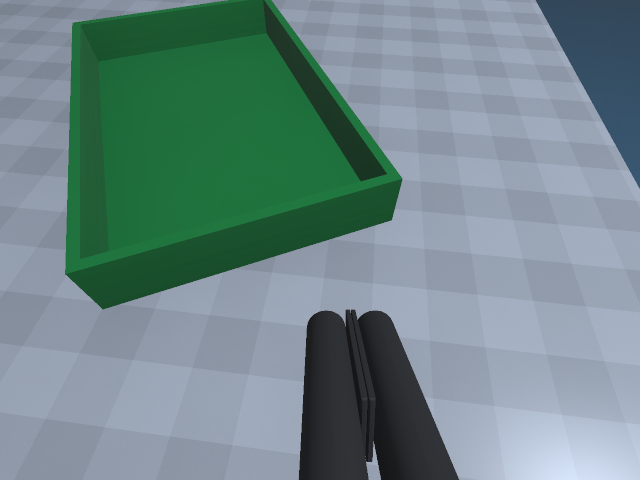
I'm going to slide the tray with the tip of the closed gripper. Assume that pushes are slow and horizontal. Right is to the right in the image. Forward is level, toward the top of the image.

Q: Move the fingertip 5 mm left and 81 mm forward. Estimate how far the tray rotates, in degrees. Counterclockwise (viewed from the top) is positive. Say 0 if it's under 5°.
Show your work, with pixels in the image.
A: The push goes from [349, 332] to [328, 153].
In the image, it goes mostly up.
The center of mass is at [211, 116]. Projected to the push's height, it's at [209, 111].
The push's line passes right of the center of mass.
Pushing up, right of the center of mass, turns it counterclockwise.
Answer: 13

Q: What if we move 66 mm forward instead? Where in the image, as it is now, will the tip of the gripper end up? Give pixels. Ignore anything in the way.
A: [341, 177]

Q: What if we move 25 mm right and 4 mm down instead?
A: [429, 337]
